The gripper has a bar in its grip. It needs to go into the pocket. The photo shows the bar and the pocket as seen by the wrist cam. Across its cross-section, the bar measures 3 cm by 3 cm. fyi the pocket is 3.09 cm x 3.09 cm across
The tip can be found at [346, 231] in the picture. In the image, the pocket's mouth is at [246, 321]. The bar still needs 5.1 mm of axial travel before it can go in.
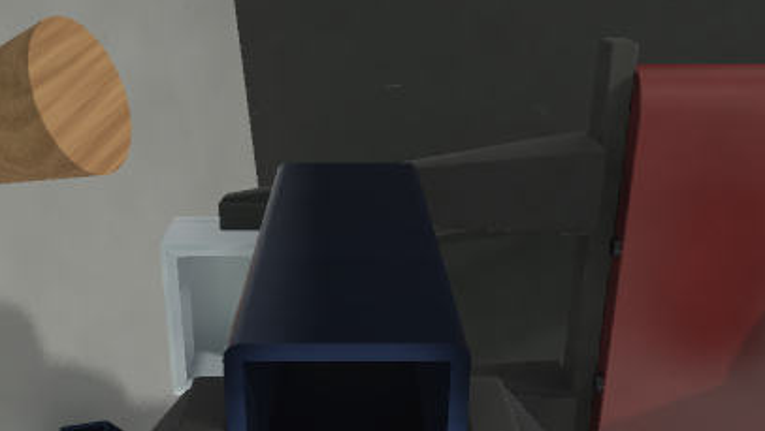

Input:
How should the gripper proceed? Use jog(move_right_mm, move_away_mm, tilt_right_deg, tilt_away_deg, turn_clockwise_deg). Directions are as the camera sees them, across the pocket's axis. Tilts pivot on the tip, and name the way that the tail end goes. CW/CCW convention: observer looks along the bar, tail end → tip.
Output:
jog(-22.0, 24.2, 2, -1, 0)
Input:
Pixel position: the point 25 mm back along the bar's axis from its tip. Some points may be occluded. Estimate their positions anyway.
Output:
[346, 266]
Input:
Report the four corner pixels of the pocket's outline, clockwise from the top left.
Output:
[175, 259], [310, 257], [313, 380], [185, 382]
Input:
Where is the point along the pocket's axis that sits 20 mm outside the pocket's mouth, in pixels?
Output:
[241, 354]
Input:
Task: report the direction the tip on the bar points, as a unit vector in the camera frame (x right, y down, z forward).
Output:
[0.00, -0.46, 0.89]
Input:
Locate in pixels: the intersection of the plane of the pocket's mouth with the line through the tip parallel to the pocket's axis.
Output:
[346, 225]
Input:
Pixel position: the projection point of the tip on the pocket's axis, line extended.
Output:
[245, 329]
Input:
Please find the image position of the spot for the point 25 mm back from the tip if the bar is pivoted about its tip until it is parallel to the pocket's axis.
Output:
[351, 264]
